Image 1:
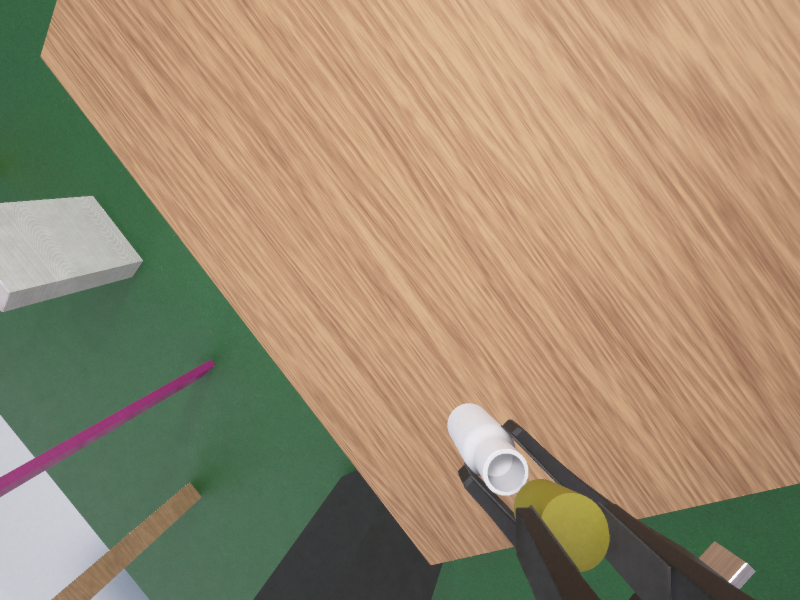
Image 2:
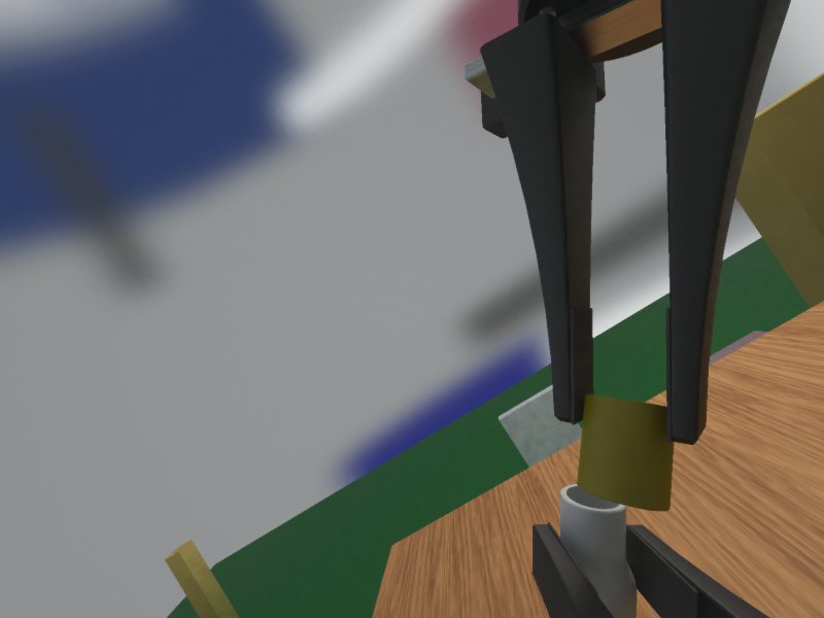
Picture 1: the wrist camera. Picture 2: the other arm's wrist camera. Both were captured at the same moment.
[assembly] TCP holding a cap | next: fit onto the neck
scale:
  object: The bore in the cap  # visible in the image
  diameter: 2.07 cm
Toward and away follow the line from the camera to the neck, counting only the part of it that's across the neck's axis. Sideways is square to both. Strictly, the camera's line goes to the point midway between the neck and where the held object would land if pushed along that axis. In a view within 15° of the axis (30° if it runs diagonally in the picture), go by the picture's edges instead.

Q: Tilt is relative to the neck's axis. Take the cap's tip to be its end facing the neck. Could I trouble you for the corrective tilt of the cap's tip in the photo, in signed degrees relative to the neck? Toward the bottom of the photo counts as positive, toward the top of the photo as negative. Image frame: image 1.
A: -13°
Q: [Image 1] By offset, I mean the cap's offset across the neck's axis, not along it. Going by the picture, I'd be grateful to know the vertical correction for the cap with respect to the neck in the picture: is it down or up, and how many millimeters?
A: Up, 12.0 mm
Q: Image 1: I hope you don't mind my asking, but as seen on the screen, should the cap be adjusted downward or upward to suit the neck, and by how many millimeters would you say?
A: Upward, 12.0 mm
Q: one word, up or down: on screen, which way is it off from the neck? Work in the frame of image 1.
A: down
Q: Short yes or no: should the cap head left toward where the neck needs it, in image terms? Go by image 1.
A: Yes
